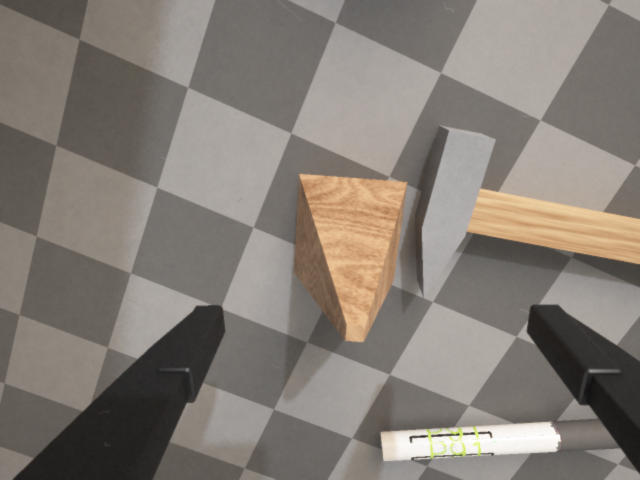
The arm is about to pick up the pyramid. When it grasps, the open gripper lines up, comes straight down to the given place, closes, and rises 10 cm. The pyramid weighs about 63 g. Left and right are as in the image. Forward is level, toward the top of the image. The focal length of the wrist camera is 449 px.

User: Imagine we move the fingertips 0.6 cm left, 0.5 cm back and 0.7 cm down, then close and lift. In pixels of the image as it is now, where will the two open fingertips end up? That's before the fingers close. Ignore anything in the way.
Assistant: (210, 322) and (495, 322)

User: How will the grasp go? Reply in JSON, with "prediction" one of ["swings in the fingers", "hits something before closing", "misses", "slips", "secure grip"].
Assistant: {"prediction": "secure grip"}
